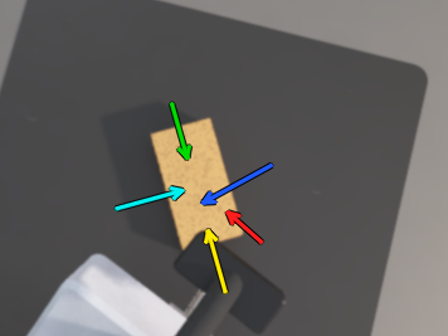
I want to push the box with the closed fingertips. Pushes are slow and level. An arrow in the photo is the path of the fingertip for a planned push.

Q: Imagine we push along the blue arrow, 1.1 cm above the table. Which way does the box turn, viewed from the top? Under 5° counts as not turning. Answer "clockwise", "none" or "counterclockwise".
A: clockwise
